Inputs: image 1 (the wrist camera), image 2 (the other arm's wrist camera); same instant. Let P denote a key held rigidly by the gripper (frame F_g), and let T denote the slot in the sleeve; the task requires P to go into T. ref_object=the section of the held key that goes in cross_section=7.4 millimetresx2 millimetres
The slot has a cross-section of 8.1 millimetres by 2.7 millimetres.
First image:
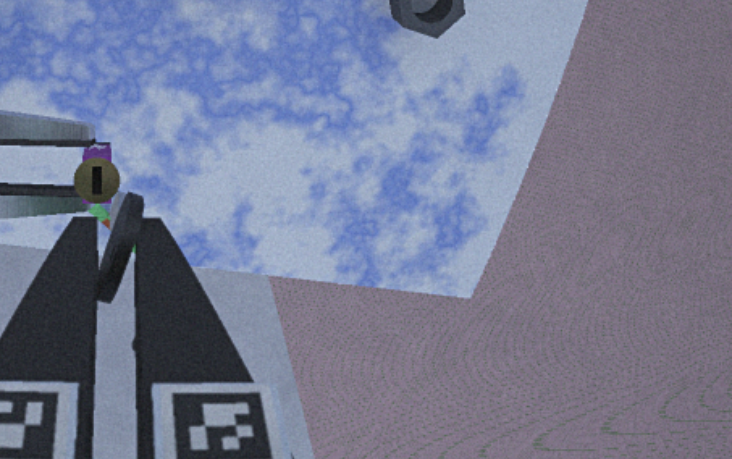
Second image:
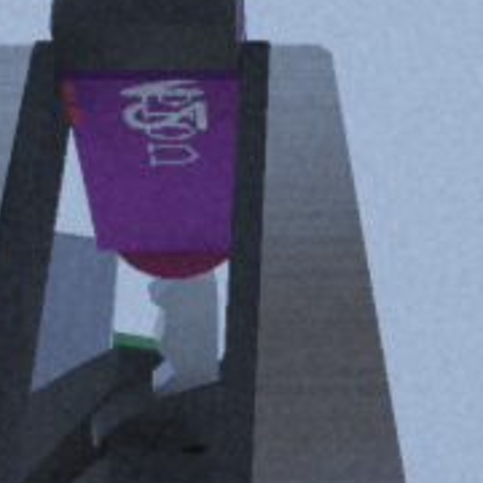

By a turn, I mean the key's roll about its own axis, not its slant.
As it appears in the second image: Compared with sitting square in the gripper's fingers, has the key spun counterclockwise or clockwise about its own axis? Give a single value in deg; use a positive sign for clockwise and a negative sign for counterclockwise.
-19
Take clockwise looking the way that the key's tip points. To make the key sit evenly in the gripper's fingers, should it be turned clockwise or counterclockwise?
Counterclockwise
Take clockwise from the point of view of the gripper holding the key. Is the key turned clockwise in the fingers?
Yes
